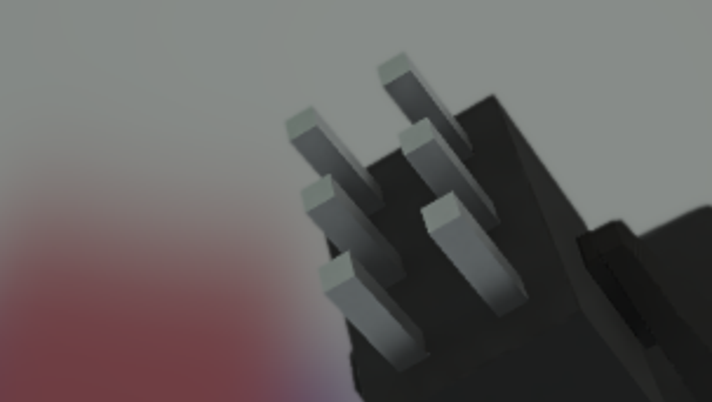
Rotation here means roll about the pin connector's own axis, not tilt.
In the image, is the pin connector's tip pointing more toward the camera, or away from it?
toward
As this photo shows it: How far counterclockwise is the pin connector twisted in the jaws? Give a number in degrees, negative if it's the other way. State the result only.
+3.6
